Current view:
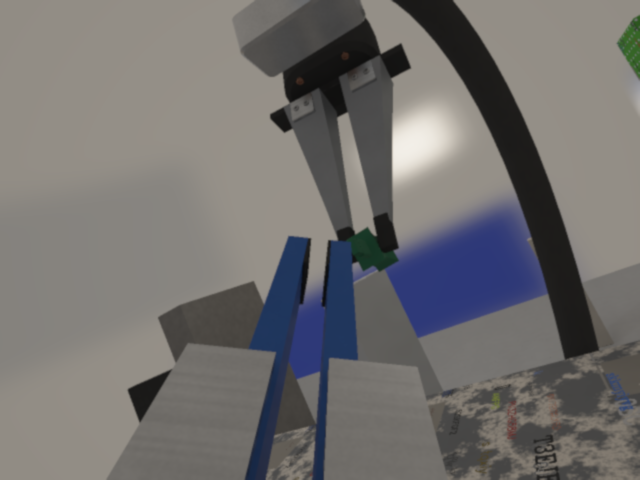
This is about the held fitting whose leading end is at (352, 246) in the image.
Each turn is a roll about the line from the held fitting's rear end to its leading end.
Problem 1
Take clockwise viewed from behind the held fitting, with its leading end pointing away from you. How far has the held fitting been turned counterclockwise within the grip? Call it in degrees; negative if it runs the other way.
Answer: -12.5
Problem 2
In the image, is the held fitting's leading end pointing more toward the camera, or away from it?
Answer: Toward
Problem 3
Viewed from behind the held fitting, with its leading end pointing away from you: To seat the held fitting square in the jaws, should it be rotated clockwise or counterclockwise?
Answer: Counterclockwise
